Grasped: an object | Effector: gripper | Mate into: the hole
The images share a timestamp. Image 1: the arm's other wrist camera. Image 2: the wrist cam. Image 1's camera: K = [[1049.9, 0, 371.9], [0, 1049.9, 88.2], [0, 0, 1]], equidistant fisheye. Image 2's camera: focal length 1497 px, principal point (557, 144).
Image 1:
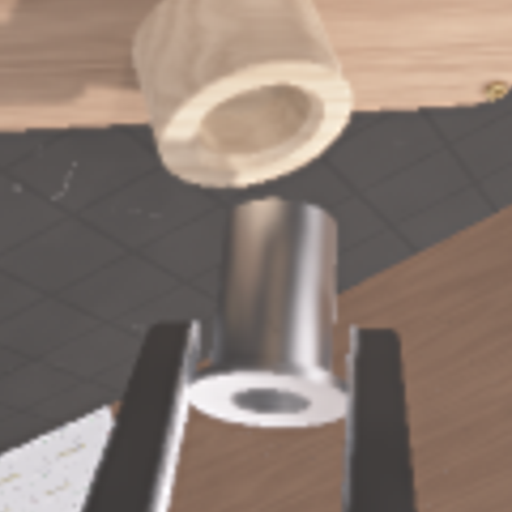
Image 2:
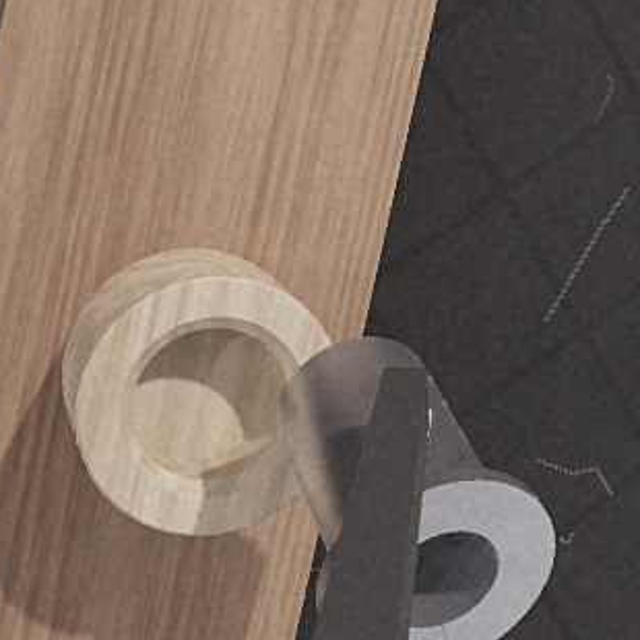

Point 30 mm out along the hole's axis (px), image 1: (317, 292)
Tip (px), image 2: (353, 403)
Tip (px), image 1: (281, 227)
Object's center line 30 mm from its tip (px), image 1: (269, 398)
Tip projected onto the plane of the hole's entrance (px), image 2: (332, 381)
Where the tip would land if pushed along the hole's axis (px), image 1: (263, 177)
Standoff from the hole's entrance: 10.2 mm
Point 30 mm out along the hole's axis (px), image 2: (265, 486)
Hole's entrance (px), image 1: (257, 129)
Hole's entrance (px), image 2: (214, 407)
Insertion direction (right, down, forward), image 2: [-0.38, -0.11, 0.92]
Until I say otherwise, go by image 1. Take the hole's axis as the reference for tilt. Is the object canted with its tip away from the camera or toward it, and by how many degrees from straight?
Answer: Tip away from the camera, 2°
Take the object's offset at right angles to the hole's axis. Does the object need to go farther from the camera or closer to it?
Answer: Closer to the camera, by 14.6 mm.
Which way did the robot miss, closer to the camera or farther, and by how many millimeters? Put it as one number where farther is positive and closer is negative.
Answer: +14.6 mm
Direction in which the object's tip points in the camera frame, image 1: [0.02, -0.81, 0.59]
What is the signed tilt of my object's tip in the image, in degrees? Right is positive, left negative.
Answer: 21°
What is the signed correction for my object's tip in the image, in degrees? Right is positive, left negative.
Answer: -21°
